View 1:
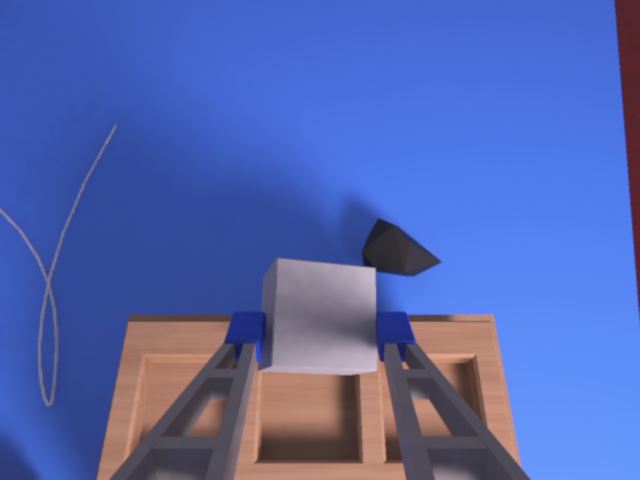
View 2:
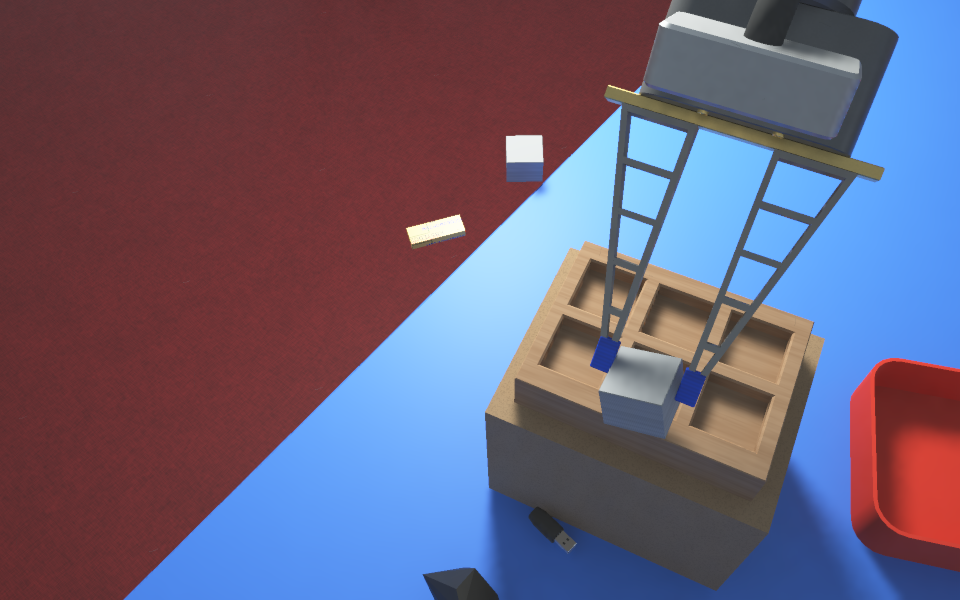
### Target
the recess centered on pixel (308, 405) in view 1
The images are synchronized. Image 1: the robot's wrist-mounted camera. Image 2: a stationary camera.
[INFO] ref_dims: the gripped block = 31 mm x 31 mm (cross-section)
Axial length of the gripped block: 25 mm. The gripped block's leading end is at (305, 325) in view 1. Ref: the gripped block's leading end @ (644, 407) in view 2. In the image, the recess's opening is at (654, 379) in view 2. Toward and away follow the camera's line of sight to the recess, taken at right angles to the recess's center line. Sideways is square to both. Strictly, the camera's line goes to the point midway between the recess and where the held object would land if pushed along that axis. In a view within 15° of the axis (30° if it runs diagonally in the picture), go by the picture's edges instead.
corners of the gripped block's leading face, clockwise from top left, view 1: (263, 277), (349, 285), (348, 375), (257, 371)
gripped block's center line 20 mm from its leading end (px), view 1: (322, 316)
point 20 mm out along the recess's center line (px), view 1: (307, 395)
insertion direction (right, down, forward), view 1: [0.00, 0.47, 0.88]
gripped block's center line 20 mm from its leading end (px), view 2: (641, 381)
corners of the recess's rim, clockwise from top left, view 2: (635, 343), (694, 366), (674, 418), (613, 393)
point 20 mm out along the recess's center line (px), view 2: (660, 361)
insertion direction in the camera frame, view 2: [0.03, 0.54, 0.84]
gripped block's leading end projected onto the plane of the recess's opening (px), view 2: (640, 418)
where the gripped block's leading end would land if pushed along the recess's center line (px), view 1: (306, 336)

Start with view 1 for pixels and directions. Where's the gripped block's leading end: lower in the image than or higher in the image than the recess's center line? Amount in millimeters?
higher, 24 mm

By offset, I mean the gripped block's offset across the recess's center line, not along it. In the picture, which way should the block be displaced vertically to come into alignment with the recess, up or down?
Down

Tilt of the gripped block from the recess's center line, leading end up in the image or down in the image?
up

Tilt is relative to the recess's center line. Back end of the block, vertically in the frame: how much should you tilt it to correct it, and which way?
9°, up

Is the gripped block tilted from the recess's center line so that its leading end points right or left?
left

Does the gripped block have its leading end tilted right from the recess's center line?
no

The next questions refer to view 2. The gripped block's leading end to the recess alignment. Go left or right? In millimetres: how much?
0 mm

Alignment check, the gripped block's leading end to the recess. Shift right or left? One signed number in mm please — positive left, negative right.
0
